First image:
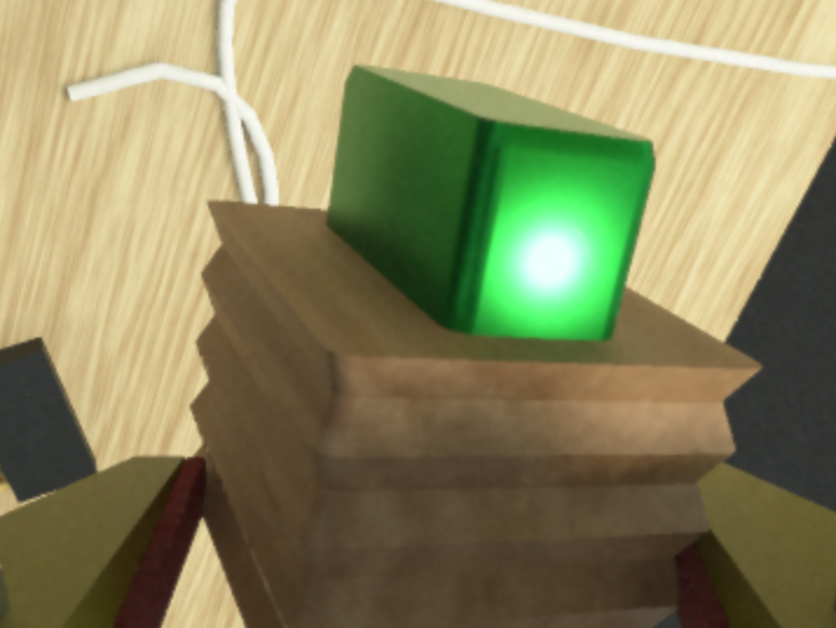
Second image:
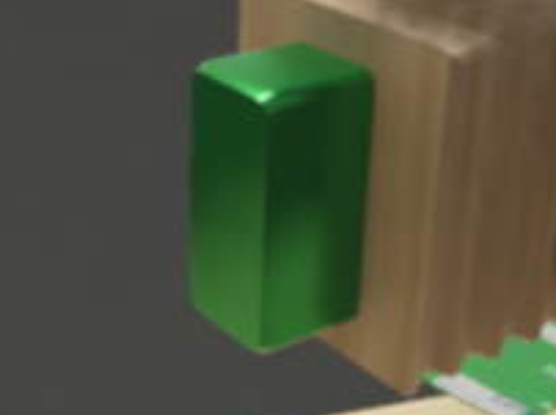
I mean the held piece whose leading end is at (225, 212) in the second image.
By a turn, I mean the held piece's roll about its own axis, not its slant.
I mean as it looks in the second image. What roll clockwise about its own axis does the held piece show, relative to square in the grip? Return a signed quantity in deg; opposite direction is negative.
-22
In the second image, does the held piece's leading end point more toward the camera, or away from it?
Toward
